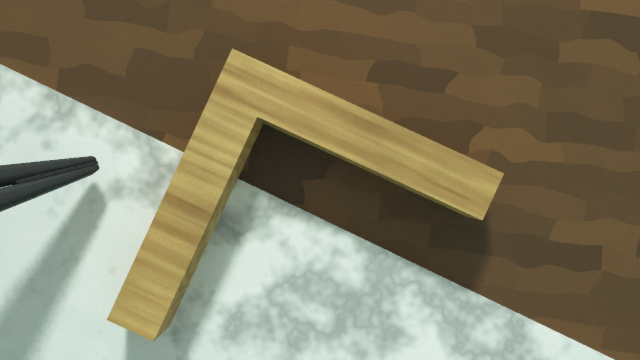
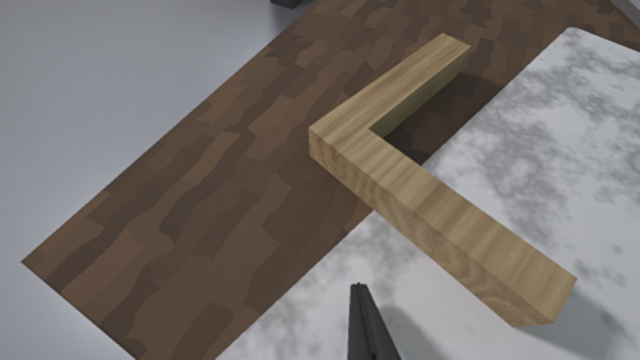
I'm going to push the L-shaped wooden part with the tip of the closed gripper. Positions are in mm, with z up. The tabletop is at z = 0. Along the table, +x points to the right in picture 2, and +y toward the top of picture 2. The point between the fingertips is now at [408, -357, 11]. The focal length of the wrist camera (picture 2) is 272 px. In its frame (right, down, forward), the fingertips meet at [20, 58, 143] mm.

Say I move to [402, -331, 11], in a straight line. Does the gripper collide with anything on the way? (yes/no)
no
